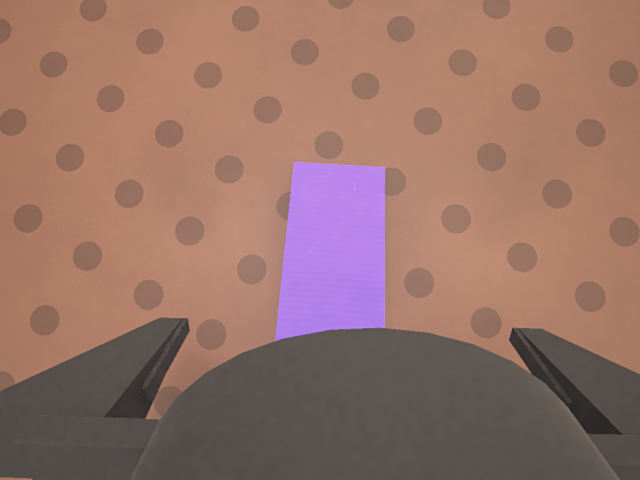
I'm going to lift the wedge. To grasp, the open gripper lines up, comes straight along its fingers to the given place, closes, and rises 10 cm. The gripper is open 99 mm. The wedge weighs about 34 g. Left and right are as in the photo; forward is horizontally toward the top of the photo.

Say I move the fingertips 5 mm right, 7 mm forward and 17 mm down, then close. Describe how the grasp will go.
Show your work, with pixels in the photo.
Open fingertips: (219, 298) and (498, 306)
Their height above the table: 9 mm
Way in: clear.
The fingers overlap it by 13 mm from their tips.
Width at the pads: 35 mm
Once gripped, the pads press on it head-on.
Weight: about 34 g
Center of mass: (331, 296)
The pads can hold that.
Answer: It's held firmly, and lifts cleanly.
